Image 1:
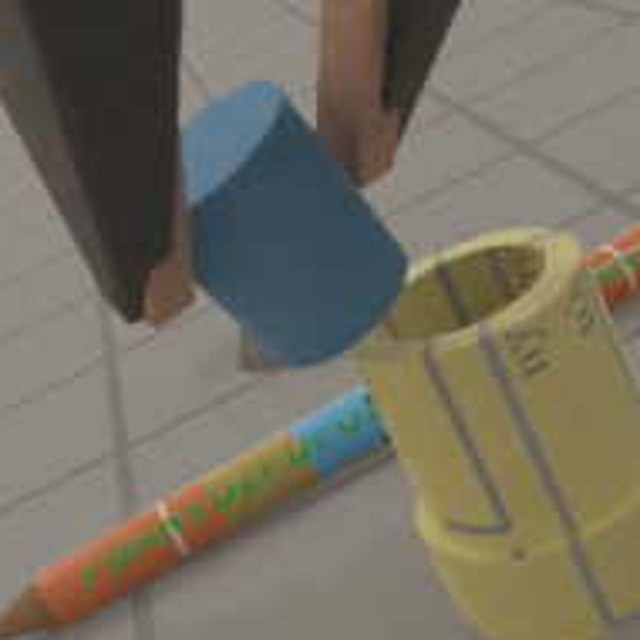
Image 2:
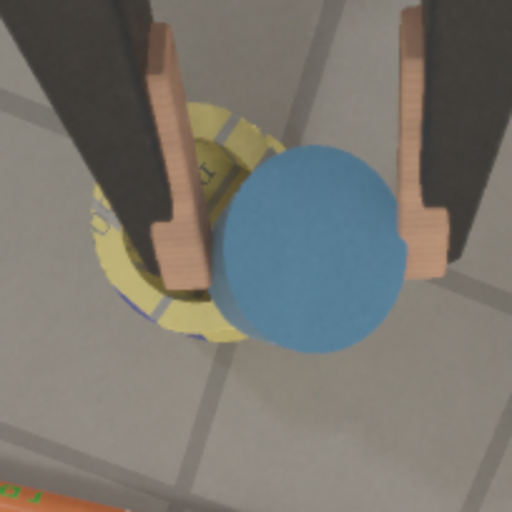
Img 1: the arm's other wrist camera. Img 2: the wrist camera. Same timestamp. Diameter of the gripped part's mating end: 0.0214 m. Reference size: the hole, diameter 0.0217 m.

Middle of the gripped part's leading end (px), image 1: [339, 303]
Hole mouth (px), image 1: [459, 290]
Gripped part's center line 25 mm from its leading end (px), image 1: [207, 158]
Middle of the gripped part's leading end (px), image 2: [273, 267]
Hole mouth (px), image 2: [193, 222]
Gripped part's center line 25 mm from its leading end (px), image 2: [315, 253]
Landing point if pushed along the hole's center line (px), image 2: [276, 268]
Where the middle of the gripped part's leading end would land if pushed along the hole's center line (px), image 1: [356, 337]
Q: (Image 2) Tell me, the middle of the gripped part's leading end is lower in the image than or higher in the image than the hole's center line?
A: Lower
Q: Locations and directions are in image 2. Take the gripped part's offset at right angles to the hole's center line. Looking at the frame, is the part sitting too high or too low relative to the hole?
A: Too low
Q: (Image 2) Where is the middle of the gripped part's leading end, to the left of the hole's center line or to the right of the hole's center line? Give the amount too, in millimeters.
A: Right, 12.1 mm
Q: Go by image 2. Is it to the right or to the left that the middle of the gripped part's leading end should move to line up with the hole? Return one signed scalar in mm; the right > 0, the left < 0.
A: -12.1
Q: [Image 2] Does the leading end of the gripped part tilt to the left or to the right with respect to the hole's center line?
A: Left
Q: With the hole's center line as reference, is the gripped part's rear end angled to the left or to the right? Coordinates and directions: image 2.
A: Right
